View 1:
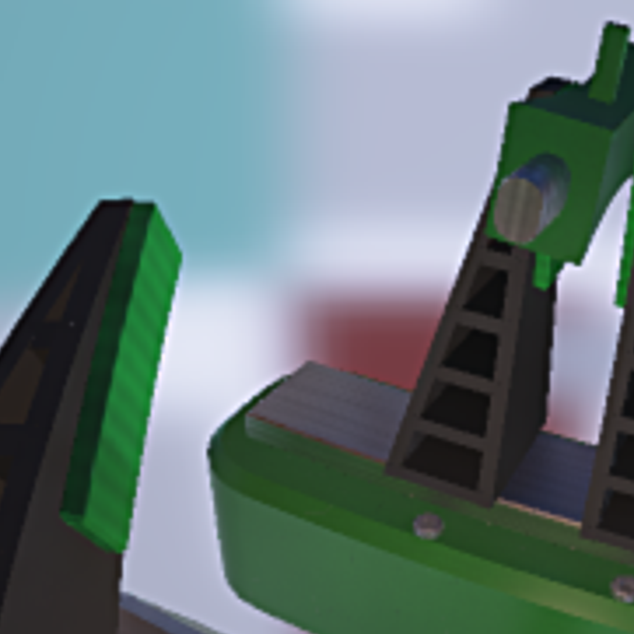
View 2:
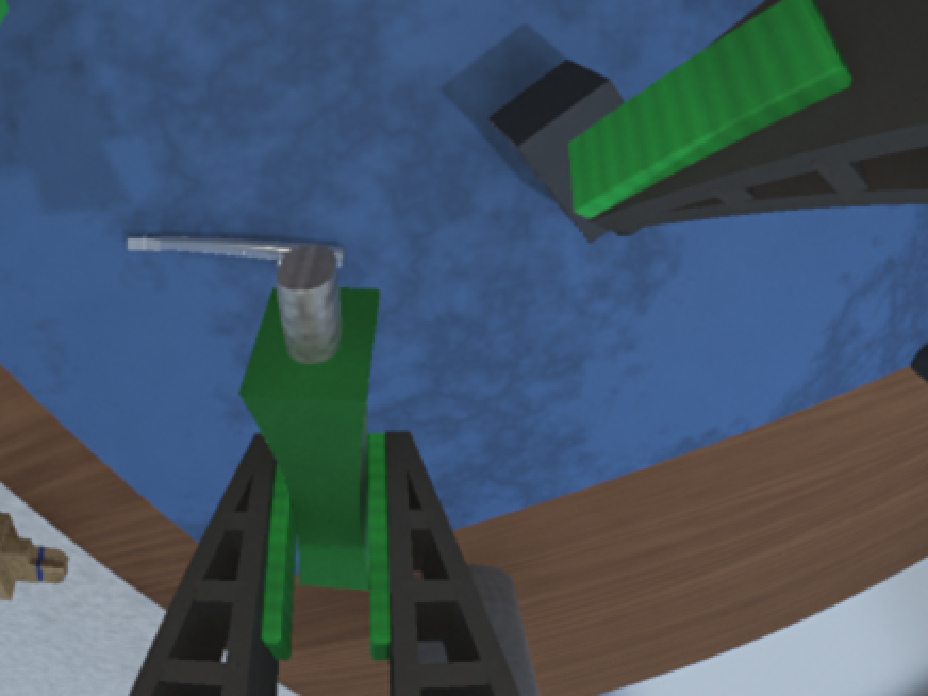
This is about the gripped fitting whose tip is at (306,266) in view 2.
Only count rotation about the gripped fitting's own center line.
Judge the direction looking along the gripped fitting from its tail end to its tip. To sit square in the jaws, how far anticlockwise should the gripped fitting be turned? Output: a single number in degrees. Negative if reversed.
-5

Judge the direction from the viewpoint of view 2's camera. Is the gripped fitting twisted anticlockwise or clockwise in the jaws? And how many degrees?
Clockwise, 5°

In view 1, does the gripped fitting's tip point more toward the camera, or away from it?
Toward
